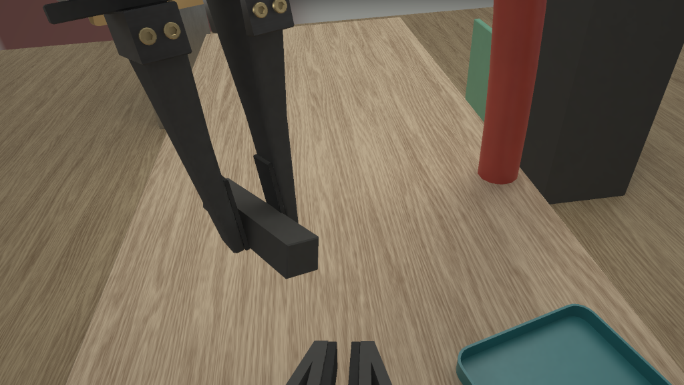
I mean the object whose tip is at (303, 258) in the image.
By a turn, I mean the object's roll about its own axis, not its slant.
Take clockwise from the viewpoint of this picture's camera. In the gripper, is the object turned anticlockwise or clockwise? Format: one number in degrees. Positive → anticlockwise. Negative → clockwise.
-15
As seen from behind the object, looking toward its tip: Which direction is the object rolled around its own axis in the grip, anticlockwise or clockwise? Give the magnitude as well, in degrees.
anticlockwise, 15°
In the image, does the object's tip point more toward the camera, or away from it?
toward
